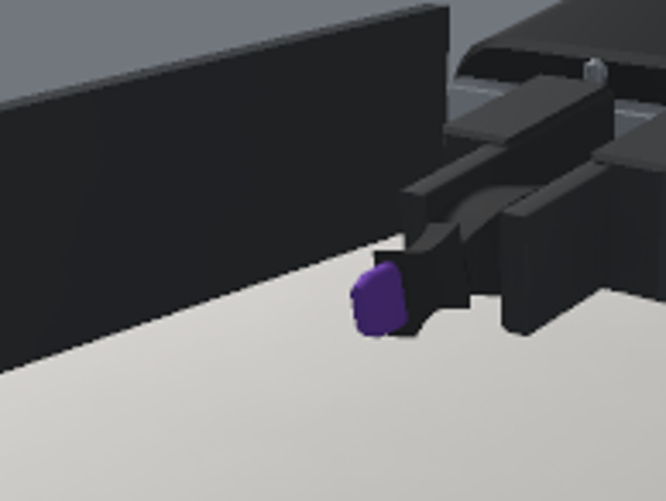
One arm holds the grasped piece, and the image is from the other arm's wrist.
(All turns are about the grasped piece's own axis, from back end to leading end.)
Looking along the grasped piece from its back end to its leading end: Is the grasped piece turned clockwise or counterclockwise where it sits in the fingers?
Clockwise

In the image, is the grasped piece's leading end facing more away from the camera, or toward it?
Toward

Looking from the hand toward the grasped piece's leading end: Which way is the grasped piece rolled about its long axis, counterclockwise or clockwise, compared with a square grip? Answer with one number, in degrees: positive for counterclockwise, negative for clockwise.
-10

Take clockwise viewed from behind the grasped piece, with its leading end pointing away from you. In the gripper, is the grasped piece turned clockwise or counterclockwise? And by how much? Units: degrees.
Clockwise, 10°
